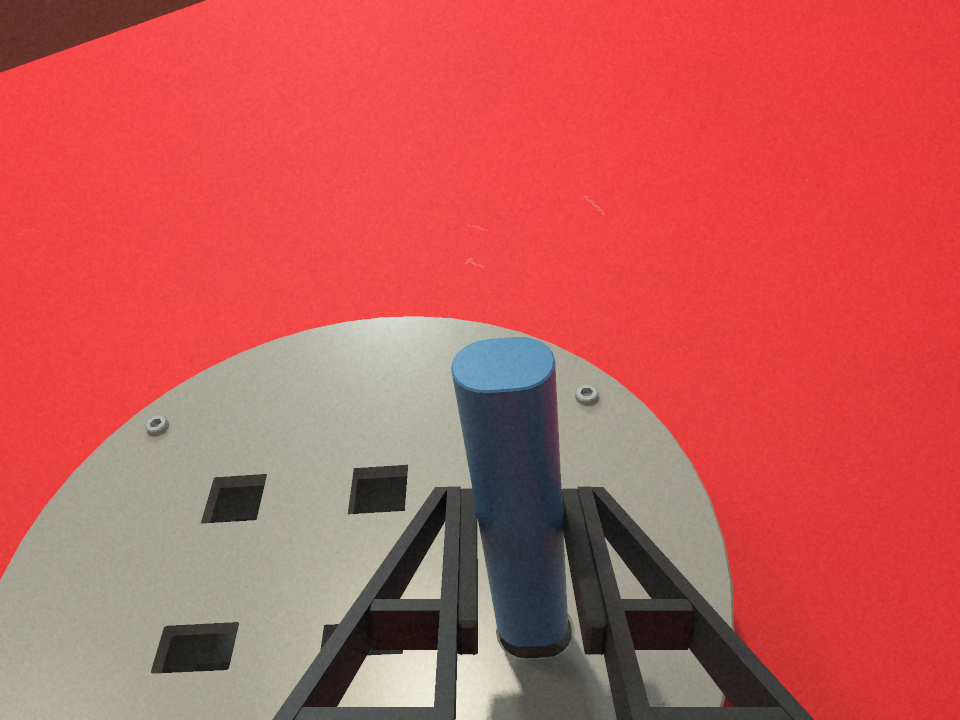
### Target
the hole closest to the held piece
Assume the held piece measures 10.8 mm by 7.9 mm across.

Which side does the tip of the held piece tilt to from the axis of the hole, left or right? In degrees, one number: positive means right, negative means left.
0
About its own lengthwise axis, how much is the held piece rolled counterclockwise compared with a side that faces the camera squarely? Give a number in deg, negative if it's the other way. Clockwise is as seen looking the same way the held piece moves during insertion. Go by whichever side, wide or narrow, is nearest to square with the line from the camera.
-3
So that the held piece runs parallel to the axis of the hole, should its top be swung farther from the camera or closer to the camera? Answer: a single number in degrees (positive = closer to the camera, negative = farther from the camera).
0
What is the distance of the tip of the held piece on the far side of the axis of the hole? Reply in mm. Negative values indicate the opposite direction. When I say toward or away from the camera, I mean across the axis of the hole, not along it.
-0.6
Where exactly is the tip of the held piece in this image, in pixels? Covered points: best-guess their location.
(532, 621)
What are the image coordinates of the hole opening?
(535, 630)
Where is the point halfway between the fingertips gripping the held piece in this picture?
(518, 501)
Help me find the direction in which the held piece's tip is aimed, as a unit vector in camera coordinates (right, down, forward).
[0.10, 0.72, 0.69]
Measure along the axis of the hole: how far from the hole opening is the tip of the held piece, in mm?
3.9 mm
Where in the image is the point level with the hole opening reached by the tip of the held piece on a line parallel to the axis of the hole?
(533, 634)
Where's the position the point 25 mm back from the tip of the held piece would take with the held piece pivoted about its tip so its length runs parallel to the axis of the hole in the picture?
(521, 528)
